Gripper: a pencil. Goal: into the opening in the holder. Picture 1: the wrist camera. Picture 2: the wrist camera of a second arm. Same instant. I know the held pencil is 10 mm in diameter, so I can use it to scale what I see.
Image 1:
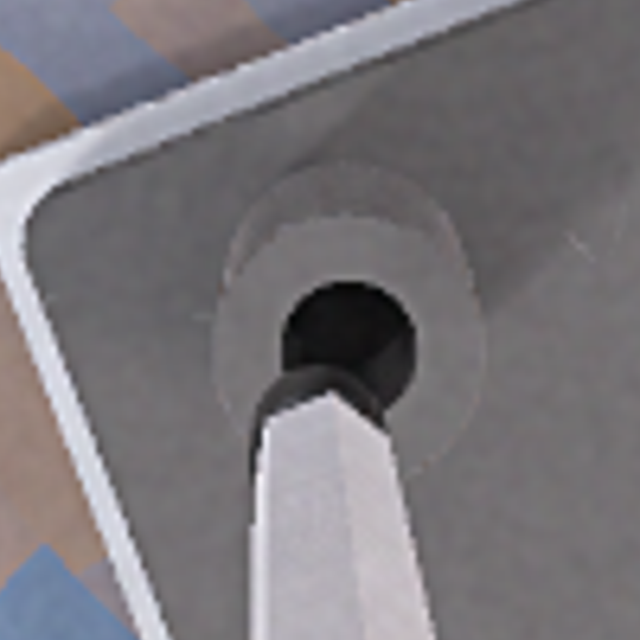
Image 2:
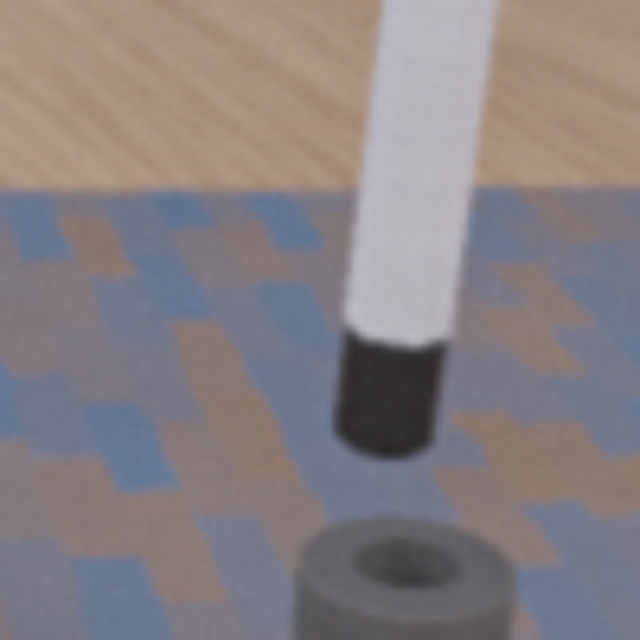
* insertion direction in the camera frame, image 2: [-0.08, 0.95, 0.31]
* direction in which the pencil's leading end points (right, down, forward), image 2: [-0.11, 0.95, 0.29]
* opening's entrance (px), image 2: (407, 563)
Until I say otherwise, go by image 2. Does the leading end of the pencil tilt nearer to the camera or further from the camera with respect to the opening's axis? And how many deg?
nearer, 1°
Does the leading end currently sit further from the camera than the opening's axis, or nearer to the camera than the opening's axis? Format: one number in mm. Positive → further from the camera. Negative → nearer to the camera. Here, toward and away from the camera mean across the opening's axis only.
-2.0
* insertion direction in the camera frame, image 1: [0.02, 0.07, 1.00]
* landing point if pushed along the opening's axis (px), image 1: (318, 394)
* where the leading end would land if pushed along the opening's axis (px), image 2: (369, 569)
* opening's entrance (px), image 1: (349, 350)
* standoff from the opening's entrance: 13.4 mm
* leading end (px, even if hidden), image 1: (318, 432)
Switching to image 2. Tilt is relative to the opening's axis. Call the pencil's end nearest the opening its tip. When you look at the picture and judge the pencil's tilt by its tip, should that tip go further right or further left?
The tip should go further right.
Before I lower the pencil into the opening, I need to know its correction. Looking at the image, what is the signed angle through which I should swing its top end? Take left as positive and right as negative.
2°
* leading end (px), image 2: (381, 443)
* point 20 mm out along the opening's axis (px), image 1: (351, 404)
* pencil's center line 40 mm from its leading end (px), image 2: (435, 38)
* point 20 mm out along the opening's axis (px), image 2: (426, 375)
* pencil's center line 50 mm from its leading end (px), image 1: (335, 602)
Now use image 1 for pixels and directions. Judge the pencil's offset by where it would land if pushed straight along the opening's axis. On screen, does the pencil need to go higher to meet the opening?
Yes
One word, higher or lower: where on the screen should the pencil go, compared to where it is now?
higher
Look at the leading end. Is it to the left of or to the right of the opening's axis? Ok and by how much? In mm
left, 2.4 mm
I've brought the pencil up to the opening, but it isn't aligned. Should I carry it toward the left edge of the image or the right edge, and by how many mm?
The right edge, 2.4 mm
